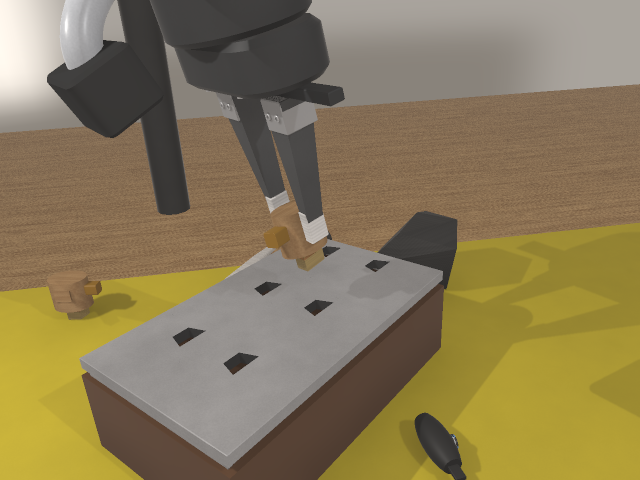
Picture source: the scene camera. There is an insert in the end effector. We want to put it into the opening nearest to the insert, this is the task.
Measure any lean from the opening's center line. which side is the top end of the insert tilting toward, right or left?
left

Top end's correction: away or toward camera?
toward

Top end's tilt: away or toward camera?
away

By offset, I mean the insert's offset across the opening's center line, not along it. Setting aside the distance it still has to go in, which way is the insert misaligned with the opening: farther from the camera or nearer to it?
Farther

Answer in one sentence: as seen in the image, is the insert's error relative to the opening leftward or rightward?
Its error is leftward.

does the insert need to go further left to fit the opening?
no
